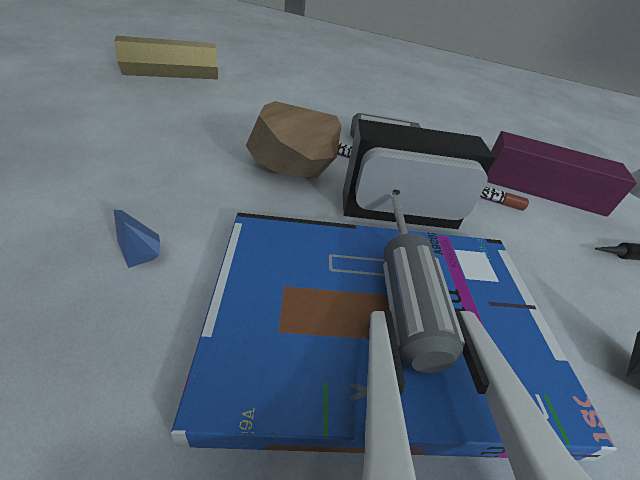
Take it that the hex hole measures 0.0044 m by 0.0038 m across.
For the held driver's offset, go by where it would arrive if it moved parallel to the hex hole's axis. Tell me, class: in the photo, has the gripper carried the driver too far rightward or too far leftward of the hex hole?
It has carried it too far leftward.
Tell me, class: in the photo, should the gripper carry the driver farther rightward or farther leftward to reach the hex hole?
It should carry it farther rightward.
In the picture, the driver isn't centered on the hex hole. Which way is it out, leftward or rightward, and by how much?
Leftward, 1 mm
